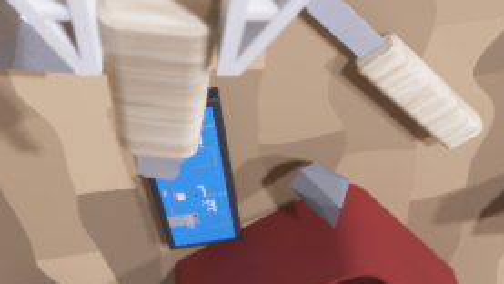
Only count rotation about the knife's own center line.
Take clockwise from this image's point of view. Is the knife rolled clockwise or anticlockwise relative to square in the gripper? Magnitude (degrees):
6° clockwise

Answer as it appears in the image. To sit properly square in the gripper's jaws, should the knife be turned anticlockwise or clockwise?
Anticlockwise

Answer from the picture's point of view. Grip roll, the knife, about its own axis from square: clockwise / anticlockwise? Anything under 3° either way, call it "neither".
Clockwise
